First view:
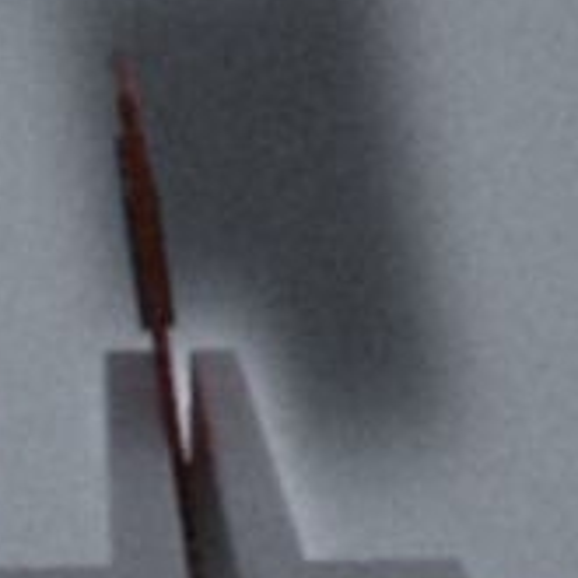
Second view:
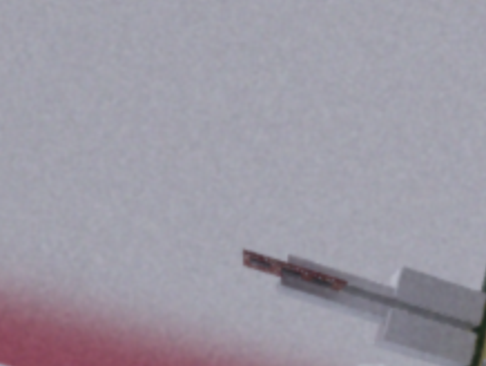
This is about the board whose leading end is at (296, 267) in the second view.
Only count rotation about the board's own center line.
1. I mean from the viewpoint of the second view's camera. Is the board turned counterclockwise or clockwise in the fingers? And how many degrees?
0°
